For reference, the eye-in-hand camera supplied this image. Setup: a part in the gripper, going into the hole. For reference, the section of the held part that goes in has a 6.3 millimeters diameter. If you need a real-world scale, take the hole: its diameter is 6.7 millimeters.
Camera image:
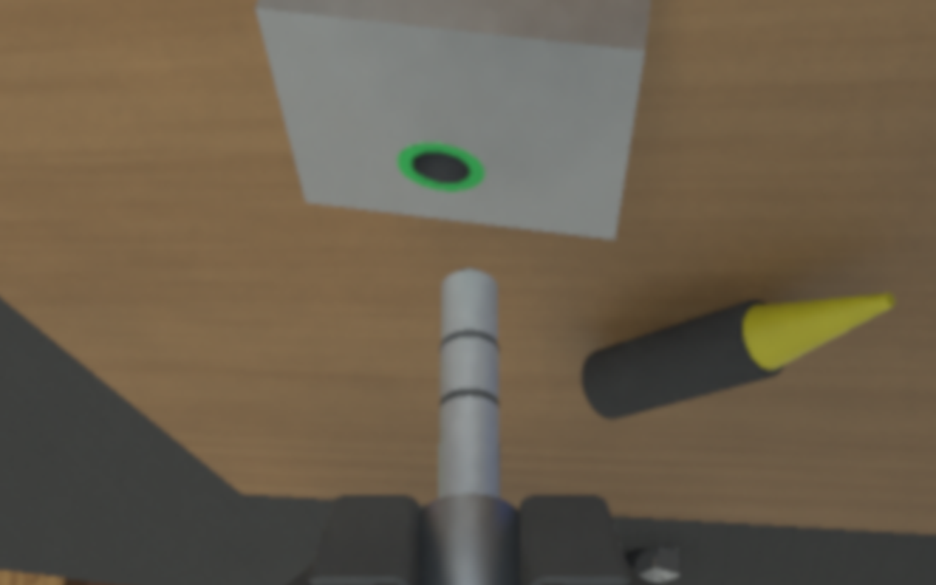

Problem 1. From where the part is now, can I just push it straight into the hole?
No. Swing the part's rear end 7 deg left and 11 deg away from the camera, pivoting on its leading end. Move the part 5.3 mm left and 7.9 mm towards the camera. Then guide it straight in.

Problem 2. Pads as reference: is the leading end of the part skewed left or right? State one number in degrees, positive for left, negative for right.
0
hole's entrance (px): [440, 167]
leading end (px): [469, 280]
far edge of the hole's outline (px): [438, 183]
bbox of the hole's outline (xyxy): [410, 150, 470, 183]
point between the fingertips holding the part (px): [469, 542]
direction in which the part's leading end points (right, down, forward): [0.00, -0.83, 0.55]

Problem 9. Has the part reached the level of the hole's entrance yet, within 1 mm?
no
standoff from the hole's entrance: 9.2 mm
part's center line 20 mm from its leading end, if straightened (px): [441, 445]
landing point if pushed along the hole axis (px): [481, 210]
